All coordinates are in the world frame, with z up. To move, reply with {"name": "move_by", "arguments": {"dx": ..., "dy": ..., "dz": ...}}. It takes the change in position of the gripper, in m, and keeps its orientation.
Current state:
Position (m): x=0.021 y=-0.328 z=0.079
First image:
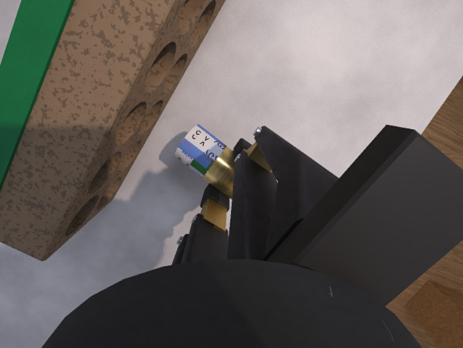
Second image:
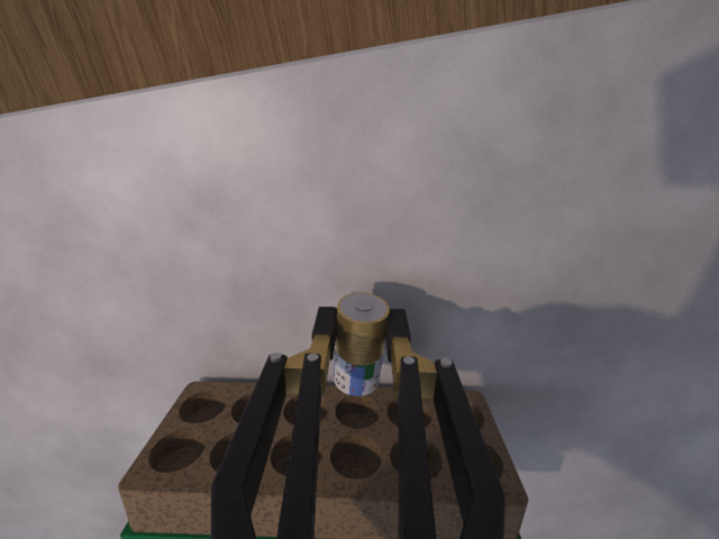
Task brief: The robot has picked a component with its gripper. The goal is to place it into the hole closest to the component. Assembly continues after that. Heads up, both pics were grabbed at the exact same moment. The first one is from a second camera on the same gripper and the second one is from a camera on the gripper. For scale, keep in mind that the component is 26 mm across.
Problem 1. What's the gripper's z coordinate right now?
0.079
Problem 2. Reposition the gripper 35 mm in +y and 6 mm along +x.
{"name": "move_by", "arguments": {"dx": 0.006, "dy": 0.035, "dz": 0.000}}
